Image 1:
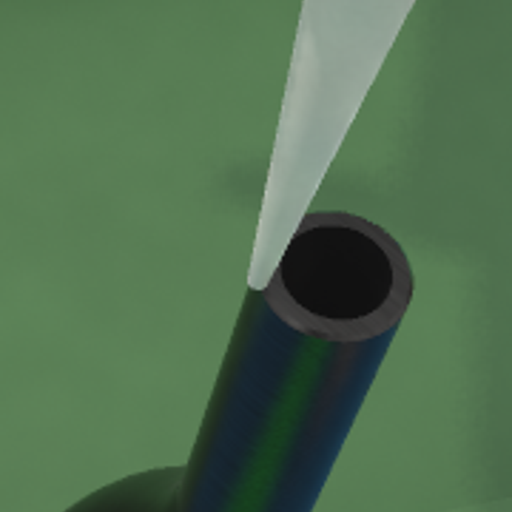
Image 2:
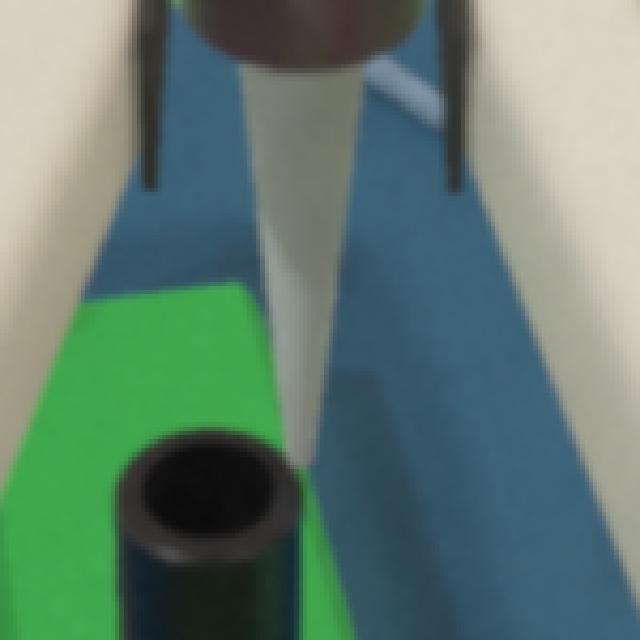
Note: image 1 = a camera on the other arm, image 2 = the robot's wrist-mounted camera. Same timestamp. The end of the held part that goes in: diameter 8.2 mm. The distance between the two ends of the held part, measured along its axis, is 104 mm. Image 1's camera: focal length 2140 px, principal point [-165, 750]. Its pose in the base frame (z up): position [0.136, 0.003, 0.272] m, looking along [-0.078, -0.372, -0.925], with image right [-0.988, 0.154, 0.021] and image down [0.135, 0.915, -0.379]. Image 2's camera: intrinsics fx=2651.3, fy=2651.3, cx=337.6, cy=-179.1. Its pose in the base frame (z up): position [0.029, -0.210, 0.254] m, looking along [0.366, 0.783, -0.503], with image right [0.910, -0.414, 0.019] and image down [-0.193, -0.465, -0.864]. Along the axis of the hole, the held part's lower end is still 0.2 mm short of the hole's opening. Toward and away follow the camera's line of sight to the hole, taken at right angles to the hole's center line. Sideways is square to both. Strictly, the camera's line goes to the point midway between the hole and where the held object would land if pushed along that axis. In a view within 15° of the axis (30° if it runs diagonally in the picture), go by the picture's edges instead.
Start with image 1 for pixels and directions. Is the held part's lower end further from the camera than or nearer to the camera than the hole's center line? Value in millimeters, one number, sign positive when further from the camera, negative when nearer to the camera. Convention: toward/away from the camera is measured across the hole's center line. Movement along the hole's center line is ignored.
-3.4
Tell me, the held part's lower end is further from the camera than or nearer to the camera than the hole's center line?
nearer
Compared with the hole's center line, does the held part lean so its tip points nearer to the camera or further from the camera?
nearer
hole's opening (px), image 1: [336, 272]
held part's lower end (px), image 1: [257, 281]
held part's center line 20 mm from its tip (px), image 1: [318, 109]
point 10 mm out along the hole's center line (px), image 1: [367, 195]
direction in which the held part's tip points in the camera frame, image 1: [-0.04, 0.42, 0.91]
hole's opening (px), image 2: [208, 489]
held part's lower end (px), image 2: [299, 458]
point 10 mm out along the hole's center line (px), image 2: [208, 374]
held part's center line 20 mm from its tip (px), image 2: [301, 233]
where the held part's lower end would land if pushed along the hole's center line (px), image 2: [299, 460]
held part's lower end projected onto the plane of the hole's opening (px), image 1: [256, 282]
